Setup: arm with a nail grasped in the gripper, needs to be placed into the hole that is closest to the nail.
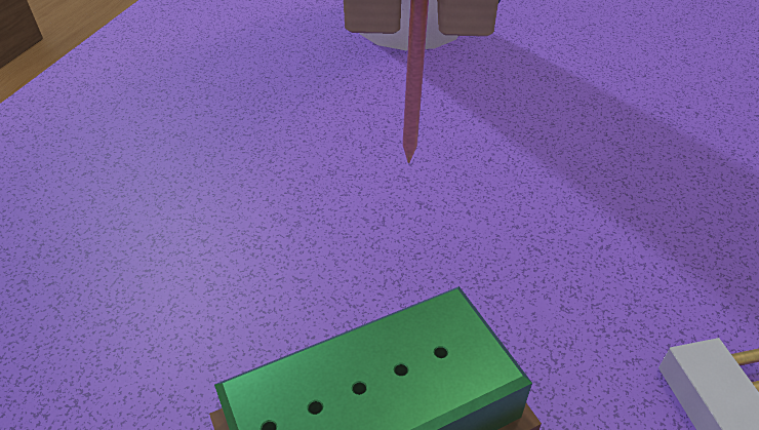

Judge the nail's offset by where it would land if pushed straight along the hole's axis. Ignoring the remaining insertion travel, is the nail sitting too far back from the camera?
No.
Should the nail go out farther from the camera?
Yes
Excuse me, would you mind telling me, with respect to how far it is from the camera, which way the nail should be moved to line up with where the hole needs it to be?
Farther from the camera
